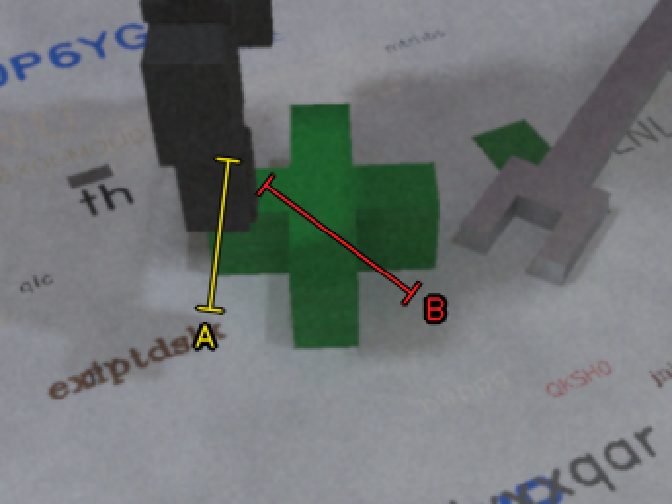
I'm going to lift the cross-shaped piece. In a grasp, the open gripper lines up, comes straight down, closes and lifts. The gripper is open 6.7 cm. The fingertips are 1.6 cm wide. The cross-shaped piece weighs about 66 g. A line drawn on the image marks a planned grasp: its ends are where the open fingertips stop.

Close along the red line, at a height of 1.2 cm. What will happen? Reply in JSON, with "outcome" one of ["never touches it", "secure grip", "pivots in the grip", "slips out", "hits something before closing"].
{"outcome": "secure grip"}
